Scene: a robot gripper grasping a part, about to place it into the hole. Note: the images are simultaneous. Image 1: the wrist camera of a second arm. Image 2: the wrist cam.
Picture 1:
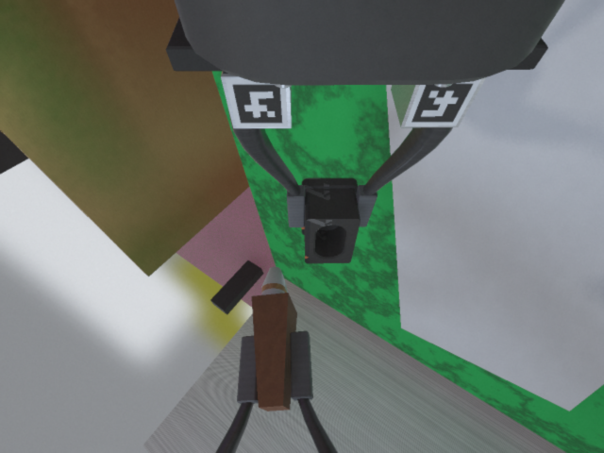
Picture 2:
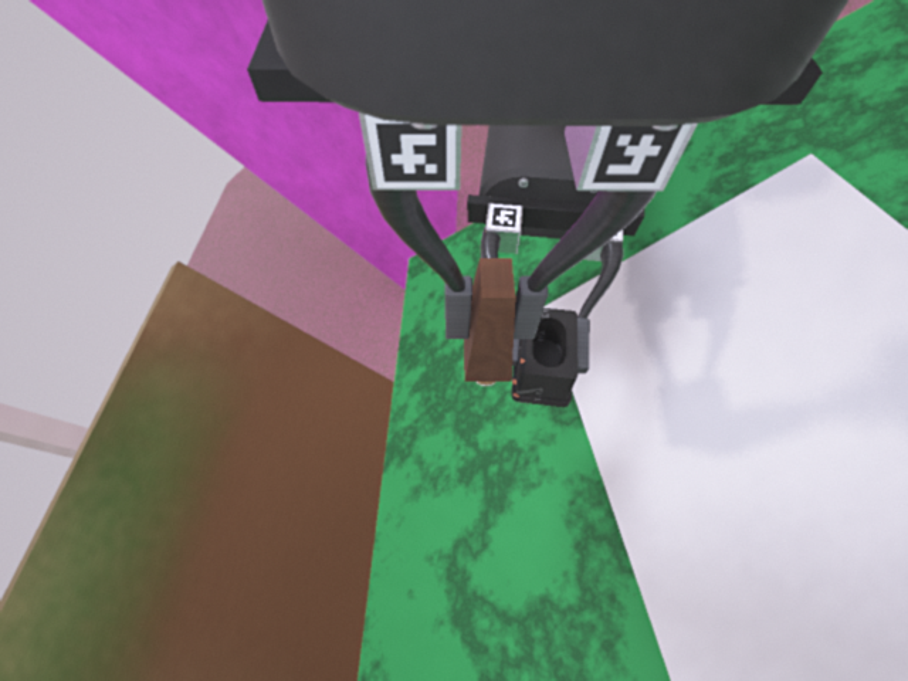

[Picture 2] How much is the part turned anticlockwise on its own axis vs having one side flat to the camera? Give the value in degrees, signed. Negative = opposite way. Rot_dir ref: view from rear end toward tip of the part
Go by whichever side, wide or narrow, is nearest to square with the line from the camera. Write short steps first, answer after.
Across its tip, its midline runs from [476, 372] to [490, 371]
Square to the camera, that would run from [476, 370] to [490, 373]
So it's rolled about 10° anticlockwise
Answer: 10

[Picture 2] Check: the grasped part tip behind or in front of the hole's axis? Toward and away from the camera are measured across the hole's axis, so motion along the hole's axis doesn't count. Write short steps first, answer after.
Picture 2: tip at [483, 371], hole at [549, 340]
Picture 1: tip at [276, 272], hole at [330, 243]
Let g be the gap along the axis, d the offset away from picture 2's camera, and s the offset to the right in picture 2
s ≈ -23.8 mm
In picture 2 it looks -19.0 mm out along the axis: 0.57 g + 0.82 d + 0.09 s = -19.0
In picture 1 it looks 12.3 mm out along the axis: 0.81 g - 0.57 d + 0.13 s = 12.3
Solving: g = 3.0 mm, d = -22.7 mm
Answer: In front

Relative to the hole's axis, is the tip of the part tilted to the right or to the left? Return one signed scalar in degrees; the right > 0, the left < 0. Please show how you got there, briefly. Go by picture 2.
Tip at [483, 371]
50 mm back along its center line: [494, 296]
If it were straight, that would be at [489, 290]
The difference has a component of 6.3 px to the right
At about 3.33 px/mm, that's 6.3 / 3.33 = 1.9 mm
Its rear end leans asin(1.9 / 50) = 2° that way, so its tip points to the left
Answer: -2

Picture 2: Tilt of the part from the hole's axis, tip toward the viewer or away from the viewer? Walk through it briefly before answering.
Tip at [483, 371]
50 mm back along its center line: [494, 296]
If it were straight, that would be at [489, 290]
The difference has a component of 4.7 px toward the viewer
At about 2.61 px/mm, that's 4.7 / 2.61 = 1.8 mm
Its rear end leans asin(1.8 / 50) = 2° that way, so its tip points away from the viewer
Answer: Away

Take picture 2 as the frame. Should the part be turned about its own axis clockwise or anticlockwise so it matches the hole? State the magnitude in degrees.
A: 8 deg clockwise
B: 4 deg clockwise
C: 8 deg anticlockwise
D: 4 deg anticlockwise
A

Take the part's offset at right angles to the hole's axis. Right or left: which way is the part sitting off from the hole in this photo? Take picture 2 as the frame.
left

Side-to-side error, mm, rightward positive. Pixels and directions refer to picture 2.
-23.8 mm

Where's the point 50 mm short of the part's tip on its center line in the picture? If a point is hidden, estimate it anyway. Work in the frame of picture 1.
[275, 382]

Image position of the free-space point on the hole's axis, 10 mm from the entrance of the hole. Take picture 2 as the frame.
[553, 326]

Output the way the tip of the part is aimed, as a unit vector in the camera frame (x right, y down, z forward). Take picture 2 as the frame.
[-0.01, 0.51, 0.86]

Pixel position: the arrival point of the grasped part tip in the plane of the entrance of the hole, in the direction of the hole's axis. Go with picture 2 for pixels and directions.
[483, 375]

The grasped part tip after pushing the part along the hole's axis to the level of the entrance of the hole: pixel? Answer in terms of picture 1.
[276, 267]

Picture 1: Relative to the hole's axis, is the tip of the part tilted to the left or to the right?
Left
